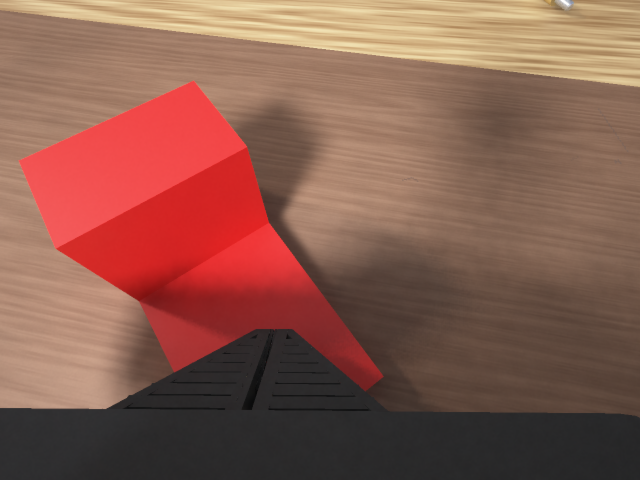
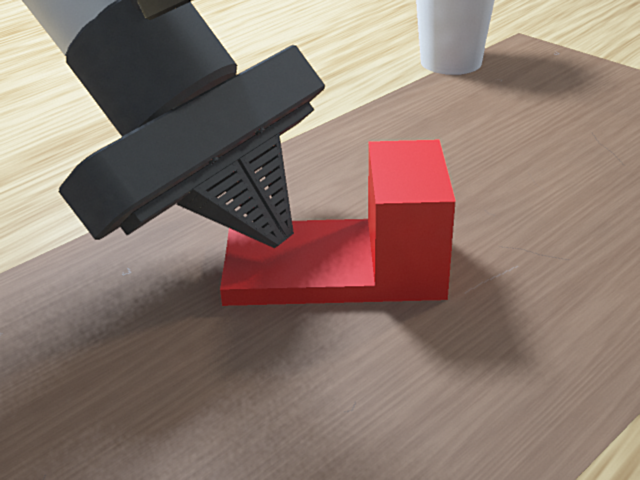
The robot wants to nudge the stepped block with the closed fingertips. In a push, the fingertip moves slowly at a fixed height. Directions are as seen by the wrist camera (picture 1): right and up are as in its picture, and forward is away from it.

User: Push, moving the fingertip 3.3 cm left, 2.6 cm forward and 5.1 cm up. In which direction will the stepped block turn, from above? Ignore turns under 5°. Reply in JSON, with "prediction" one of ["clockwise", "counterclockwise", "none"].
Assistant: {"prediction": "counterclockwise"}

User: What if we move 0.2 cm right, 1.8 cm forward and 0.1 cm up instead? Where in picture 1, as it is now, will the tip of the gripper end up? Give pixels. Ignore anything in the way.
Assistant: (285, 318)

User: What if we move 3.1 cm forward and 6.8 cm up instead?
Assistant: (284, 150)
